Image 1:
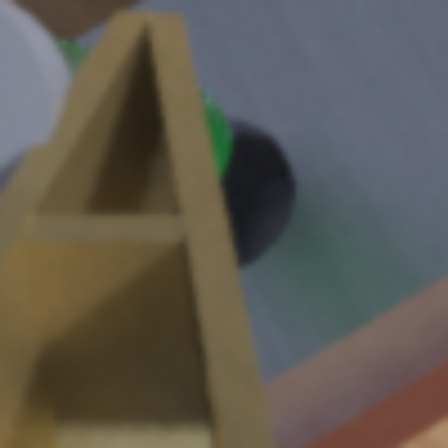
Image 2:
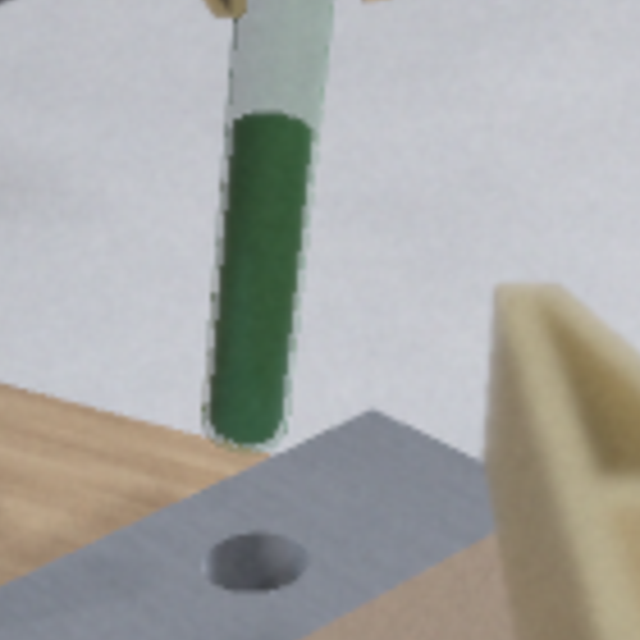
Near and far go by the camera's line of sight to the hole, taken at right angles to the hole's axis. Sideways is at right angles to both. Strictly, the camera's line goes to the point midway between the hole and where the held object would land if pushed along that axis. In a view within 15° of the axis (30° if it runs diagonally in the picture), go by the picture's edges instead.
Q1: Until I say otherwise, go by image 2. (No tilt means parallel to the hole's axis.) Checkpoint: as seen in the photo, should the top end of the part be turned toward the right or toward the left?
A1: left
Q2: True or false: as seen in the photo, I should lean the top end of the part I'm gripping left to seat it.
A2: True
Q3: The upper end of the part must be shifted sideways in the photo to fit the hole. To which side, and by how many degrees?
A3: Left, 7.9°
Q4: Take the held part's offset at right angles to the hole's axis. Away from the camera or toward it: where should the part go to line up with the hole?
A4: Toward it
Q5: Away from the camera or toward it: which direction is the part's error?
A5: Away from the camera.
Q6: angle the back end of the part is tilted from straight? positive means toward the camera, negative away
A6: +8.0°
